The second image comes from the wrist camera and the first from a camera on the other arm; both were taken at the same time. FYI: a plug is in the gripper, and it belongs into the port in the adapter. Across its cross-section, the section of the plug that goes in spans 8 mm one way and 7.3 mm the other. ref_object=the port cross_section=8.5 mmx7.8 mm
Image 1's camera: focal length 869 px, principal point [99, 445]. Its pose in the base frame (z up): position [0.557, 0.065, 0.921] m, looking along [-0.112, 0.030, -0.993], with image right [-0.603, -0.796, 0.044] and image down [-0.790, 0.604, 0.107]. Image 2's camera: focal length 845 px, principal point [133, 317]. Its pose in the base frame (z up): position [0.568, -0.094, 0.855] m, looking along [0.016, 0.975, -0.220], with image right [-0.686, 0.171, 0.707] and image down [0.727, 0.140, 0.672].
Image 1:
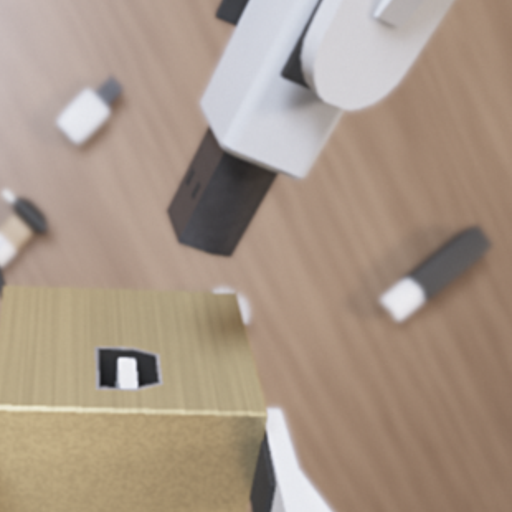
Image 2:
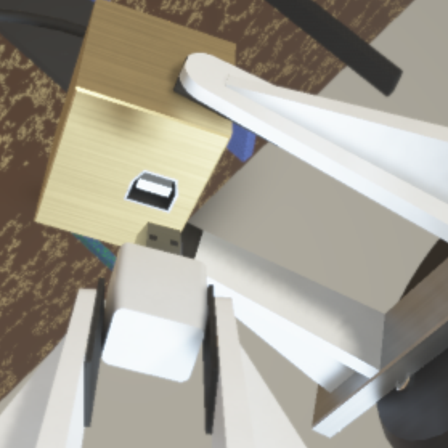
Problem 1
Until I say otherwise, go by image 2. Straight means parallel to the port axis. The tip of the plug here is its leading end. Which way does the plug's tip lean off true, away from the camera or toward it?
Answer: Away
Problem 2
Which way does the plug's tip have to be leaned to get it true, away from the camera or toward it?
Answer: Toward
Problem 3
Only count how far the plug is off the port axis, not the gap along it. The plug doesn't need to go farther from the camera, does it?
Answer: Yes, it does.
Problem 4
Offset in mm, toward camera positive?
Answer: 6.5 mm
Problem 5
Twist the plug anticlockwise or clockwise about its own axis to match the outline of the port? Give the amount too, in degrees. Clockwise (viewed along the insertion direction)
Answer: clockwise, 4°
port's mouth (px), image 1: [128, 368]
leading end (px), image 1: [198, 238]
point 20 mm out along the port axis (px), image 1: [140, 230]
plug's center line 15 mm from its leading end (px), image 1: [262, 117]
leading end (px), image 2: [158, 244]
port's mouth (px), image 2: [153, 190]
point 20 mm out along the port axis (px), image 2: [143, 270]
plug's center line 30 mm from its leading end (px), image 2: [152, 340]
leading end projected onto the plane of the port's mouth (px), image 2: [167, 166]
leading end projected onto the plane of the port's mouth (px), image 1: [179, 371]
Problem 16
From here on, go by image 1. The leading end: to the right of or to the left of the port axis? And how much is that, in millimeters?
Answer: right, 6.8 mm
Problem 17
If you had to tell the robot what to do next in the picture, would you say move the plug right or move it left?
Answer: I'd say move it left.
